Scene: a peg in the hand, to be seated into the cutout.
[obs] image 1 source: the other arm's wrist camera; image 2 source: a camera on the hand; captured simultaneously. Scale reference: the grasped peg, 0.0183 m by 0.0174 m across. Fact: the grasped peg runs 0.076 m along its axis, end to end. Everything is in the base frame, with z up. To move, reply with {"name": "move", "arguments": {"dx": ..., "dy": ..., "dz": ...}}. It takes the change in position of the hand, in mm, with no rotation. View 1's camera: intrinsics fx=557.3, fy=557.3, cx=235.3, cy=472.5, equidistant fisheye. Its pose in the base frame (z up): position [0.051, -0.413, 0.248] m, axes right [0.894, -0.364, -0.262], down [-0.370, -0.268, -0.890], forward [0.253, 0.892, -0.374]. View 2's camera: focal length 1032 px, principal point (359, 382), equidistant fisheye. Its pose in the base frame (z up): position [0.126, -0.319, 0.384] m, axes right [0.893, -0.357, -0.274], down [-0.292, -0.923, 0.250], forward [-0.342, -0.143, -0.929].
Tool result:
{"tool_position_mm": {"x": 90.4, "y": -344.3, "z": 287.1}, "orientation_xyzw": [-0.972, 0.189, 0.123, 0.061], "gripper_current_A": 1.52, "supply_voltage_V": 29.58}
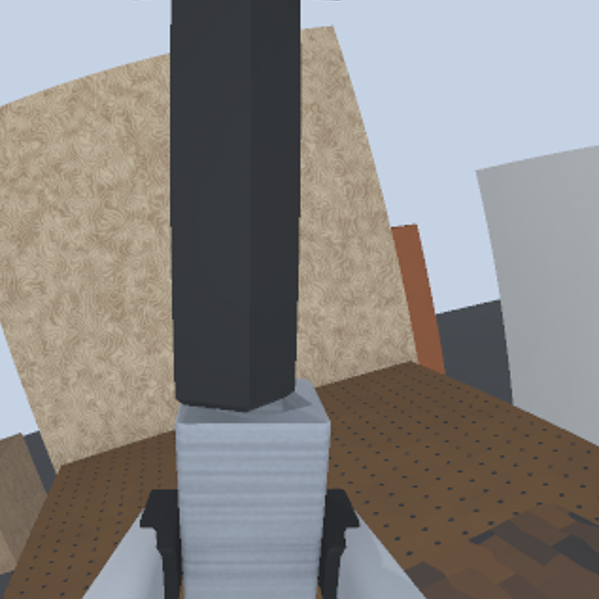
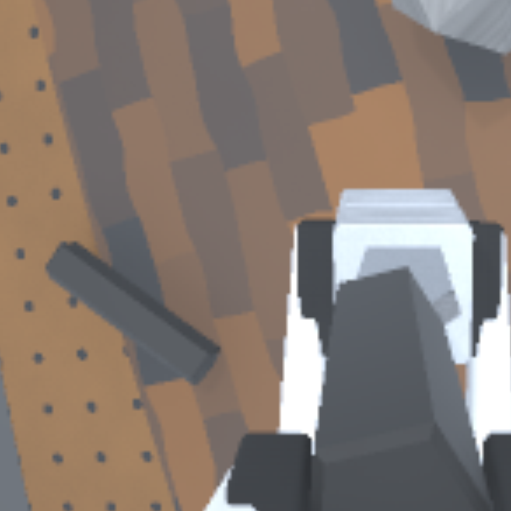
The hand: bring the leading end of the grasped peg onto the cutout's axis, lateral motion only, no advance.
{"name": "move", "arguments": {"dx": 4.1, "dy": 2.1, "dz": -0.6}}
